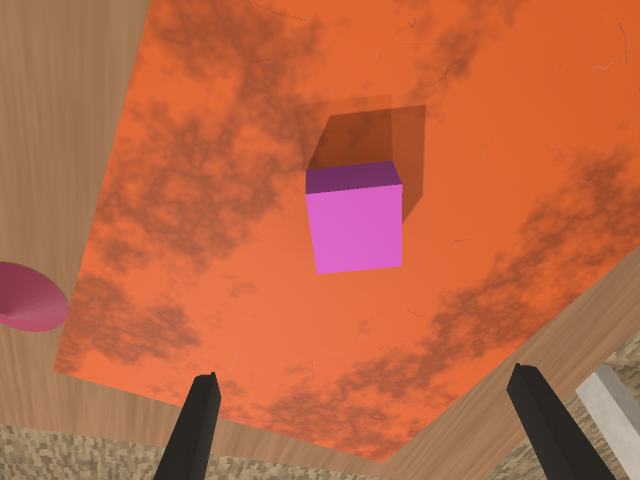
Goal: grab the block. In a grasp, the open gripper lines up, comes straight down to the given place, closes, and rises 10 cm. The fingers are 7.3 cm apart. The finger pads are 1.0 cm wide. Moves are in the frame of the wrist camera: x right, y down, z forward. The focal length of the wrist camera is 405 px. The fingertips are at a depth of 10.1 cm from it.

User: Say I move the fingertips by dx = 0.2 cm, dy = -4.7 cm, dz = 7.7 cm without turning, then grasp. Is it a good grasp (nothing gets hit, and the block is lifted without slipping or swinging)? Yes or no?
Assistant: Yes
